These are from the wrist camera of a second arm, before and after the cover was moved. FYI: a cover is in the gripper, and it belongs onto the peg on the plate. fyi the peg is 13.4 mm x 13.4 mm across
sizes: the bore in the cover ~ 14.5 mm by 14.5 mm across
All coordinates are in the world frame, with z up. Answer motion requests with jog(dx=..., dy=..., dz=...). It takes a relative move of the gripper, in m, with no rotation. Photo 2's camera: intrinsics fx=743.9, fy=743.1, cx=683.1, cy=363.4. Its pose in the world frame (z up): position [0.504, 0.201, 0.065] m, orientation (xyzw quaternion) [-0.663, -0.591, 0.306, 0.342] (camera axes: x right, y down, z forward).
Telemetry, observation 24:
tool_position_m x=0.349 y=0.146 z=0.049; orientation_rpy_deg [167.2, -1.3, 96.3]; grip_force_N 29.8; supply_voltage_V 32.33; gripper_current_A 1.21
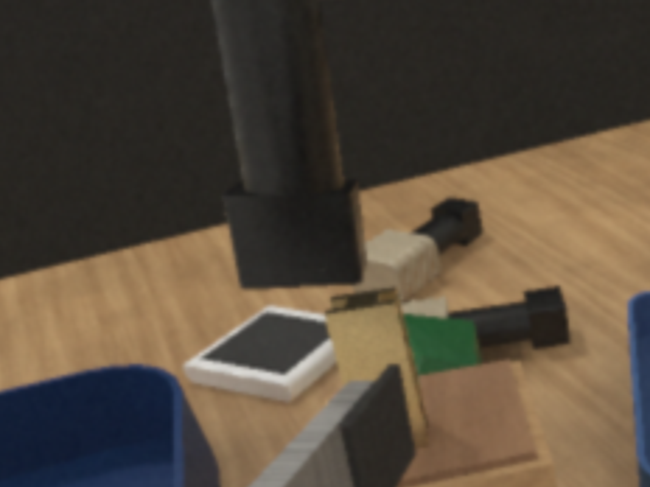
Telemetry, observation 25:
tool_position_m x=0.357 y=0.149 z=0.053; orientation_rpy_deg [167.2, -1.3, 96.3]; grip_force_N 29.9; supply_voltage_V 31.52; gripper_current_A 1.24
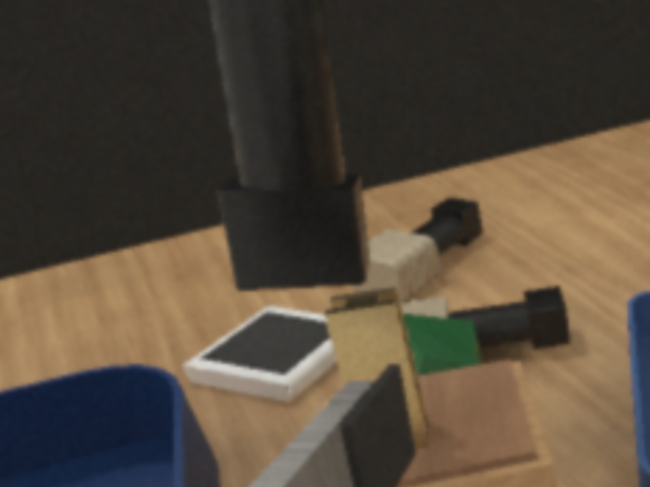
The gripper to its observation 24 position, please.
jog(dx=-0.008, dy=-0.003, dz=-0.004)
